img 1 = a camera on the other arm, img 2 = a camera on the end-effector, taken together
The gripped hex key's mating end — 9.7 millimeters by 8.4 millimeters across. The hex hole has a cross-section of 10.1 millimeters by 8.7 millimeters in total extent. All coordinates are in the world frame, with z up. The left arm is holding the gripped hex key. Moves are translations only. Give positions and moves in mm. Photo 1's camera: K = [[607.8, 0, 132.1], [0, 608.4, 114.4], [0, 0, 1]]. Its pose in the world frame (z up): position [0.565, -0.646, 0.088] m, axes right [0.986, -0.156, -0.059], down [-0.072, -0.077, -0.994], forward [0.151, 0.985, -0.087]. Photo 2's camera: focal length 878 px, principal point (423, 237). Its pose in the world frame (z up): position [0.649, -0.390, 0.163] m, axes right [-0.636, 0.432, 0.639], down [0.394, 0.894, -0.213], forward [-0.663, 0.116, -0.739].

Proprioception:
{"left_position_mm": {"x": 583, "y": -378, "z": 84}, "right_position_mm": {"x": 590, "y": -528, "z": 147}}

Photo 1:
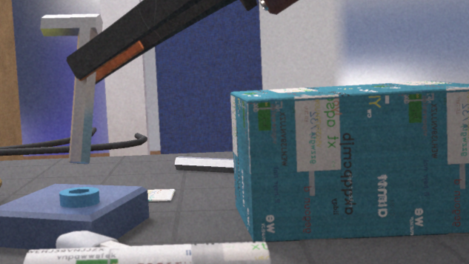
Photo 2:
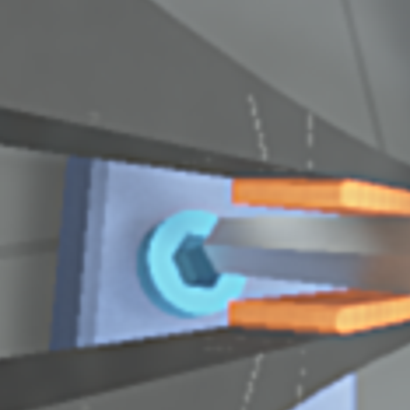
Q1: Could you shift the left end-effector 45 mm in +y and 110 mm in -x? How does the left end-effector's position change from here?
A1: {"x": -110, "y": 45, "z": 0}
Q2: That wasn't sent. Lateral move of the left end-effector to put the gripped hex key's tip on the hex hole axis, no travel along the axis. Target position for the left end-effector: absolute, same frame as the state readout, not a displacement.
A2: {"x": 582, "y": -378, "z": 84}
